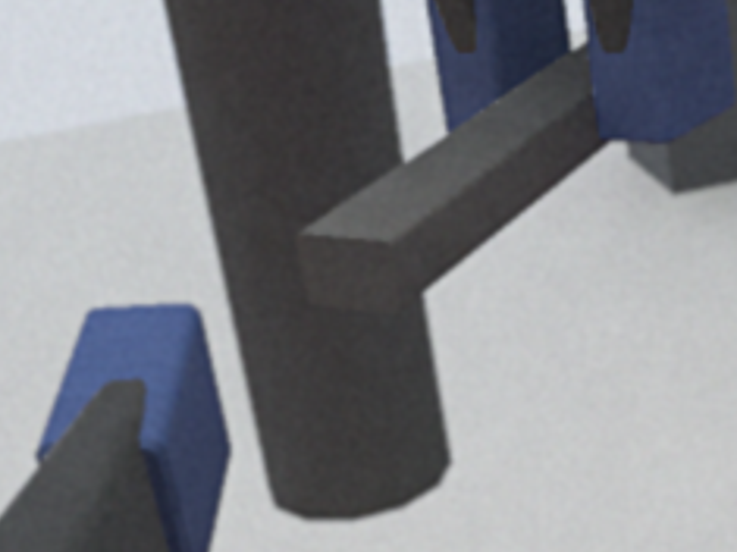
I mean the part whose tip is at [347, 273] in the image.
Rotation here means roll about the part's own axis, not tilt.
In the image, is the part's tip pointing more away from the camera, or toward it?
toward
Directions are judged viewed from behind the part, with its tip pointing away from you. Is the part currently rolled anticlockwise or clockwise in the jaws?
anticlockwise
